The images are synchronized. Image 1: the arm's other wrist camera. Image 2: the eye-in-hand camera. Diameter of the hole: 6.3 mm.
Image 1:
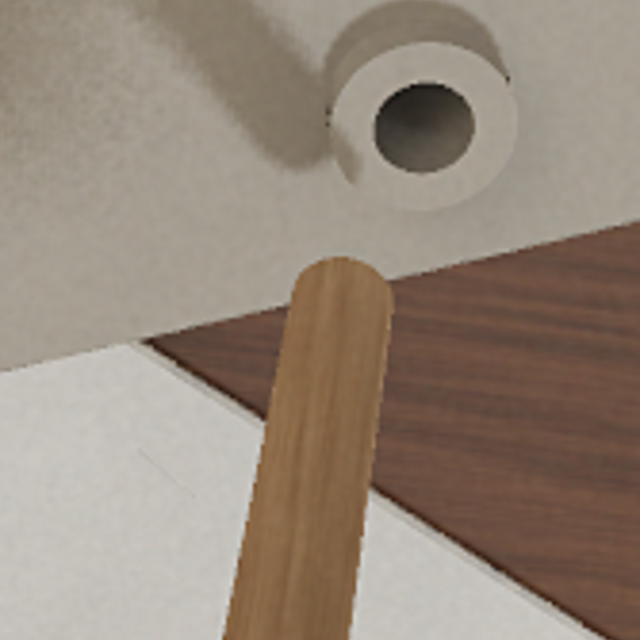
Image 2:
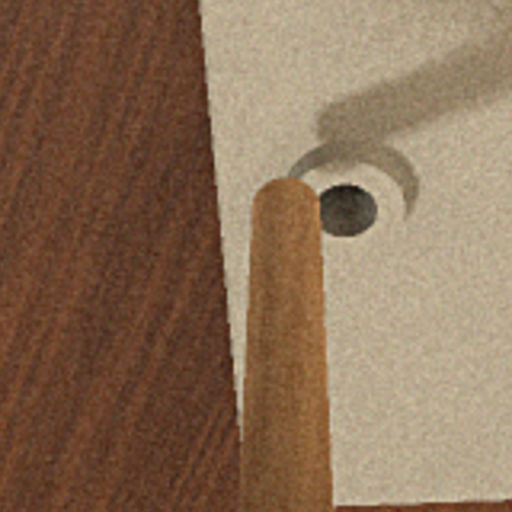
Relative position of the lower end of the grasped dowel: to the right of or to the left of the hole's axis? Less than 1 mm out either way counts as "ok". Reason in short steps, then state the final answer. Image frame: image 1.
Tip at [343, 295], hole at [424, 128]
Gap along the axis ≈ 8.3 mm
Pushed straight in, it lands at [334, 227]
Its miss has a component of 104.3 px left
Scale that way ≈ 16.02 px/mm
Offset = 104.3 / 16.02 = 6.5 mm
Answer: Left

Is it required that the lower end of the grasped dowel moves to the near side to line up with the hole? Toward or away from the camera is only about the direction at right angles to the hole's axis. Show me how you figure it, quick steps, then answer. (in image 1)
Image 1: tip at [343, 295], hole at [424, 128]
Image 2: tip at [286, 205], hole at [344, 211]
Let g be the gap along the axis, d the offset away from image 1's camera, and s the offset to the right in image 1
s ≈ -6.5 mm
In image 1 it looks 8.7 mm out along the axis: 0.46 g + 0.89 d + 0.05 s = 8.7
In image 2 it looks -0.8 mm out along the axis: 0.59 g - 0.08 d + 0.81 s = -0.8
Solving: g = 8.4 mm, d = 5.8 mm
Answer: Yes

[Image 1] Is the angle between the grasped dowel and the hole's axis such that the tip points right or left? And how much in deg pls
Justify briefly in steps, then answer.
Tip at [343, 295]
20 mm back along its center line: [309, 500]
If it were straight, that would be at [367, 492]
The difference has a component of 59.1 px left
At about 19.03 px/mm, that's 59.1 / 19.03 = 3.1 mm
Its rear end leans asin(3.1 / 20) = 9° that way, so its tip points right
Answer: Right, 9°
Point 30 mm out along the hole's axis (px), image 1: [481, 399]
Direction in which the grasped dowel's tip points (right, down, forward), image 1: [0.15, -0.55, 0.82]
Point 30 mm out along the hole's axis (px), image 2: [357, 431]
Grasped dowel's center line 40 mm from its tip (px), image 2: [285, 479]
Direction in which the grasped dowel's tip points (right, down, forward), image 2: [0.00, -0.39, 0.92]
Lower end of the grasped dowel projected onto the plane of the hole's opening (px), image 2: [285, 153]
